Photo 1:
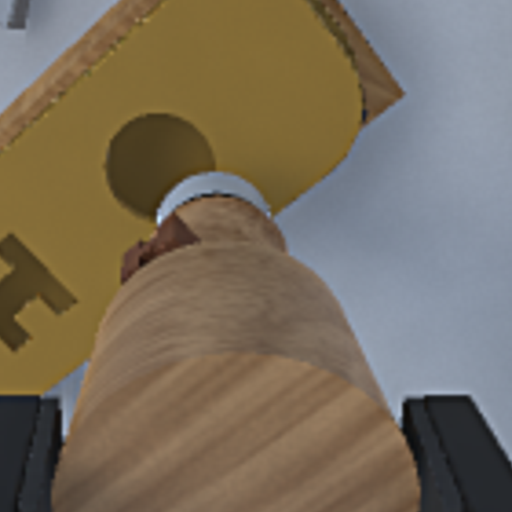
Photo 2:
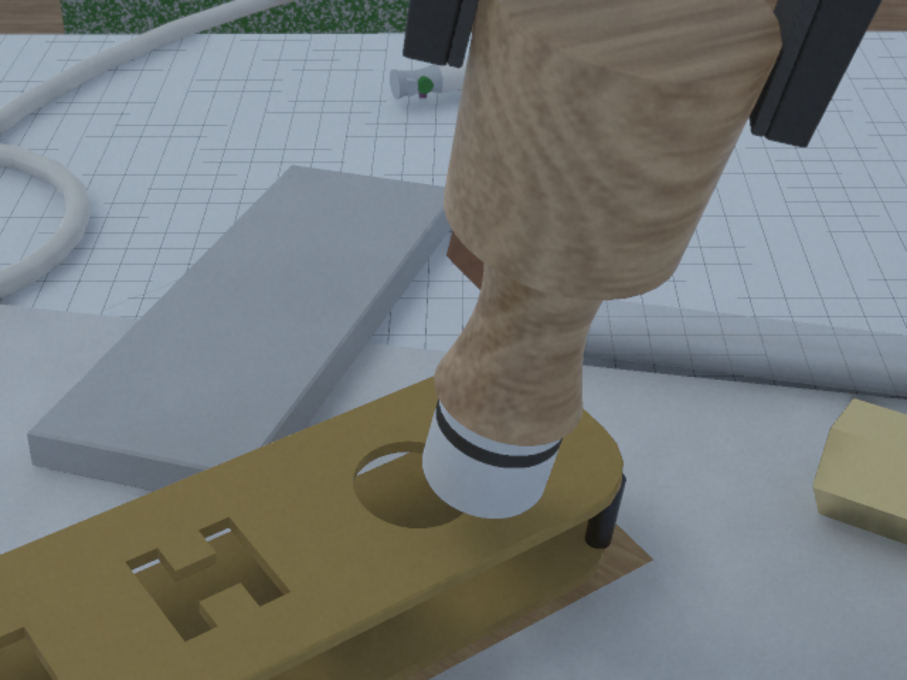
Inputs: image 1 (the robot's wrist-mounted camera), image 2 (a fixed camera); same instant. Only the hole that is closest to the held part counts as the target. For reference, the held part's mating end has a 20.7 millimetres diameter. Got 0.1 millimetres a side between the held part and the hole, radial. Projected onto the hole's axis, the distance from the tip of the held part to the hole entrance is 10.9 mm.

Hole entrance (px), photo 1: x=160, y=169
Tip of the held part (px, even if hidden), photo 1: x=213, y=227
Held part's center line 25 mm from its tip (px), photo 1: x=217, y=282
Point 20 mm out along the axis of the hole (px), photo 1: x=145, y=205
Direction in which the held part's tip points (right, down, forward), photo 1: [0.00, -0.53, 0.85]
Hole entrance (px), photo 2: x=413, y=483
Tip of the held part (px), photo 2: x=482, y=474
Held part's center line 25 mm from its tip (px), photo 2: x=518, y=361
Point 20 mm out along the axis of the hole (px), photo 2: x=424, y=397
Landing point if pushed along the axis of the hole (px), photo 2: x=475, y=520
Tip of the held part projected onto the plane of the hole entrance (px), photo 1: x=218, y=206

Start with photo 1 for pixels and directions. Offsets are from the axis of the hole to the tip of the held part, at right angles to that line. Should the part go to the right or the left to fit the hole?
It should go to the left.

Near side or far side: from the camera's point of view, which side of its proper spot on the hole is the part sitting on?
Far side

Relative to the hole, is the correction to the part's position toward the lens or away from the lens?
Toward the lens

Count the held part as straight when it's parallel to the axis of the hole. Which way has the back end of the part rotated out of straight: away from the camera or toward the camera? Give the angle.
Toward the camera, 1.9°

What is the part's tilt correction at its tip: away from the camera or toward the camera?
The tip needs 1.9° toward the camera.
